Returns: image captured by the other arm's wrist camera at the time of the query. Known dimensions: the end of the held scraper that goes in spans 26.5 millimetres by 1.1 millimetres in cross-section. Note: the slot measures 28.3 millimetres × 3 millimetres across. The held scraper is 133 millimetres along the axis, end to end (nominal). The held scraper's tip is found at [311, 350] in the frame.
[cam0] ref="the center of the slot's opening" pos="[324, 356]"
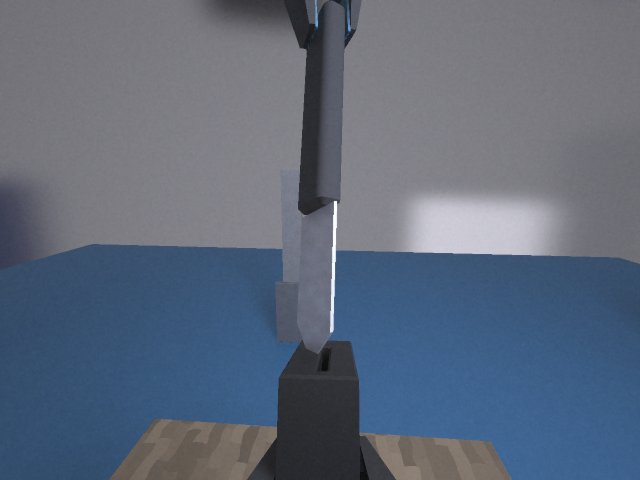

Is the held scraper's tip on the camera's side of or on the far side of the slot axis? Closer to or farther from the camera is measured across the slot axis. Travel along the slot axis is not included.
Far side
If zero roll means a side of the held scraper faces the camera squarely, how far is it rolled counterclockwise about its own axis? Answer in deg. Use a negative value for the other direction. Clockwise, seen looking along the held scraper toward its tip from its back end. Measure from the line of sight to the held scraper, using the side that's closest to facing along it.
+25.9
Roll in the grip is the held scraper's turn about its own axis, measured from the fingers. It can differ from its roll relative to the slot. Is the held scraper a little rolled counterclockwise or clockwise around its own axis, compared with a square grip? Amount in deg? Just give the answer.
Counterclockwise, 11.5°
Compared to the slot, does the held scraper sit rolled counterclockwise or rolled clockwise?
Counterclockwise
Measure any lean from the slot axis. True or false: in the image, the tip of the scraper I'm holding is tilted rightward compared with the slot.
False
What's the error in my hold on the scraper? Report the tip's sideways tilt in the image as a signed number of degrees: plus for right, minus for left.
-1.7°
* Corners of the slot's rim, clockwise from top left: [322, 346], [330, 346], [327, 370], [316, 370]
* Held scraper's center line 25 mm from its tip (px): [314, 276]
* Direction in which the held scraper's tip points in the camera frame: [-0.04, 0.98, -0.18]
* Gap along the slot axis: 0.1 cm
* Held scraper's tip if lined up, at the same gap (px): [324, 353]
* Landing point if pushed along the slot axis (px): [311, 353]
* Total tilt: 2.3°
